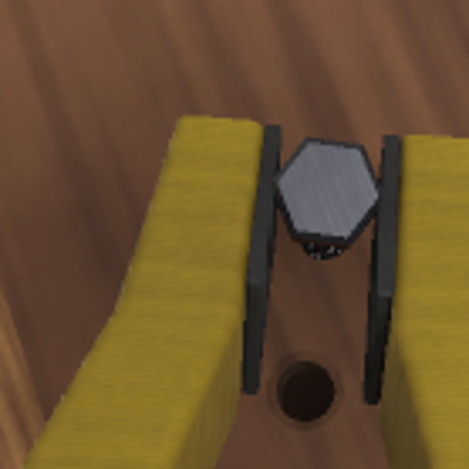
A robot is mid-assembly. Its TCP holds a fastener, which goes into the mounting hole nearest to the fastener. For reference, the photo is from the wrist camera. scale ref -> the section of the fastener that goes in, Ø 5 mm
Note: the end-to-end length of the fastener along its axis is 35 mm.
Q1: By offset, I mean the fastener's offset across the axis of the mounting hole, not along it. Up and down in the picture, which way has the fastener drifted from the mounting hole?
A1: Up
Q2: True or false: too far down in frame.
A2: False
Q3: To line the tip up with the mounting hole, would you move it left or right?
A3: Left
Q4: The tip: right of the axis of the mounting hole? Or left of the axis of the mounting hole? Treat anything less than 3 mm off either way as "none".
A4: none
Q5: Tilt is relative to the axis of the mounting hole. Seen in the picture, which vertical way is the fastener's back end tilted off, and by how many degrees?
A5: Down, 5°
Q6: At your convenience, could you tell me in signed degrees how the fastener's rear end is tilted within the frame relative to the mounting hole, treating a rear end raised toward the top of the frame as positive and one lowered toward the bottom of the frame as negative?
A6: -5°
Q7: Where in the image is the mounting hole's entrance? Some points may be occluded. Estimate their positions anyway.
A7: [304, 390]
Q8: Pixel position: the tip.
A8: [324, 235]
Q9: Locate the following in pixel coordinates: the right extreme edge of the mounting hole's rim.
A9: [334, 390]
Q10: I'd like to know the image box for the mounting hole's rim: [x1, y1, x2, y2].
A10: [275, 360, 334, 421]
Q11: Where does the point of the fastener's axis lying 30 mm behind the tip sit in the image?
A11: [327, 197]
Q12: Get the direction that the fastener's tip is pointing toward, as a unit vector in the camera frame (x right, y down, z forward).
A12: [-0.03, 0.23, 0.97]
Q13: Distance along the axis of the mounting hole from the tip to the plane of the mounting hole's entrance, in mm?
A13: Unclear from nearly end-on: about 0 to 11 mm. A side view would settle it.
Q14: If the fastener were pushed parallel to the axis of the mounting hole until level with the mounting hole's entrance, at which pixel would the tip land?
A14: [325, 242]
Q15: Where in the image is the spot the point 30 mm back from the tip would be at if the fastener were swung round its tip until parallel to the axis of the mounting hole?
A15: [306, 165]
